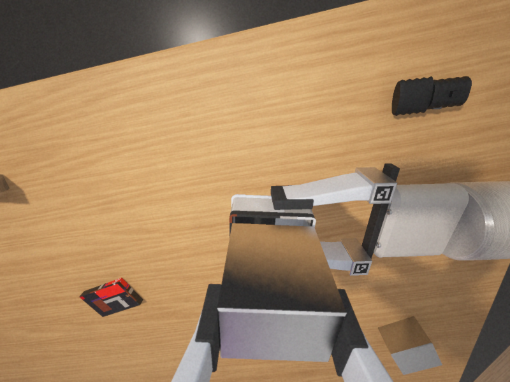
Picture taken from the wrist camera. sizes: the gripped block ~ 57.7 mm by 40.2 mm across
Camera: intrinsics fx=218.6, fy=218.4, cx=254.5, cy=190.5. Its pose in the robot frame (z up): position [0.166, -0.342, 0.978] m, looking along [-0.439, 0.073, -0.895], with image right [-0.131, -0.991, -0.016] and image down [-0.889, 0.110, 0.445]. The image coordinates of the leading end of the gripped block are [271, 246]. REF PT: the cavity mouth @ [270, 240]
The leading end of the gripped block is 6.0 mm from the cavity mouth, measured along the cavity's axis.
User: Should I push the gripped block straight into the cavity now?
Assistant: Yes. It's lined up and straight, so guide it straight in.
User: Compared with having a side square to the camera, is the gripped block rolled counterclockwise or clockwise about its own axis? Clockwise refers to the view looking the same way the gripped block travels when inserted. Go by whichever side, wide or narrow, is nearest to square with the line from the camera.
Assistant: Clockwise
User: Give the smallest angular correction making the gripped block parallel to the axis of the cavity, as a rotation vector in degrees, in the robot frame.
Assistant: [0, 0, 0]
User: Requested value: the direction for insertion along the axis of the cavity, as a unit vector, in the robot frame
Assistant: [0.01, 0.00, -1.00]
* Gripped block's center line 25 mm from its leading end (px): [273, 272]
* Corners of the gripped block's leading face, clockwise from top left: [233, 223], [312, 226], [304, 266], [233, 263]
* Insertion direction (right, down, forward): [0.01, -0.46, 0.89]
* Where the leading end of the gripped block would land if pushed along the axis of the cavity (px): [270, 240]
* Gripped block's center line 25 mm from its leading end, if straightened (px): [273, 272]
